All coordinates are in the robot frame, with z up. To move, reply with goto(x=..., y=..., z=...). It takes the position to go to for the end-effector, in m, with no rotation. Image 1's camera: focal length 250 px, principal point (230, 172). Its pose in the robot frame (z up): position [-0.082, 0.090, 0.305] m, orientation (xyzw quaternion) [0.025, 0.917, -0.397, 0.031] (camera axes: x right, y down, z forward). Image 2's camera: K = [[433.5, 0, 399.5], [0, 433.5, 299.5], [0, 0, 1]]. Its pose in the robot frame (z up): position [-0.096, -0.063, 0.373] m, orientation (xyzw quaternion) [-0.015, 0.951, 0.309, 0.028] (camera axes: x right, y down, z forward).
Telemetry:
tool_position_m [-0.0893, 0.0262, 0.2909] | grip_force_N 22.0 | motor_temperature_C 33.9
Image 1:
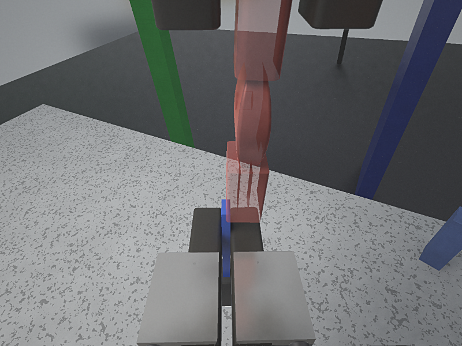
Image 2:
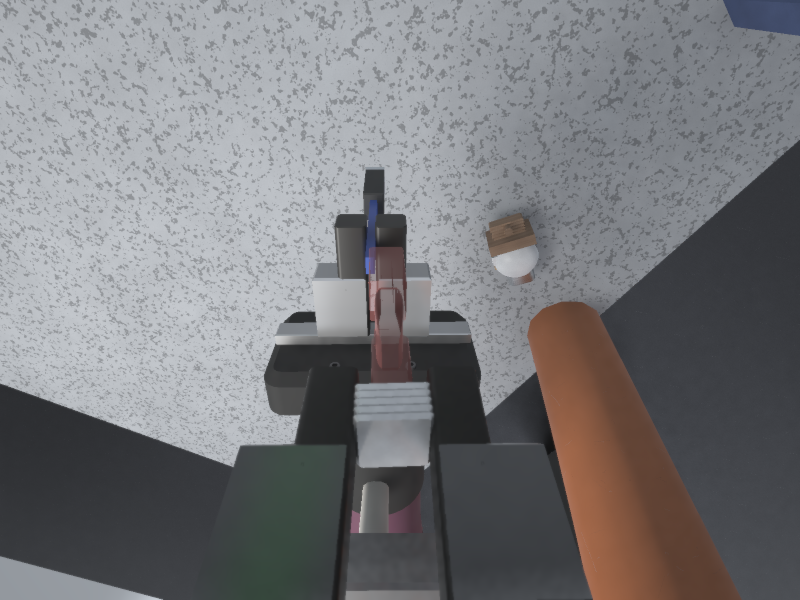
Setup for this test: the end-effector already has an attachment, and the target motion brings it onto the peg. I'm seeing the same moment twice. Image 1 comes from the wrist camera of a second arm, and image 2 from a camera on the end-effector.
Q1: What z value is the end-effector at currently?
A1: 0.2909
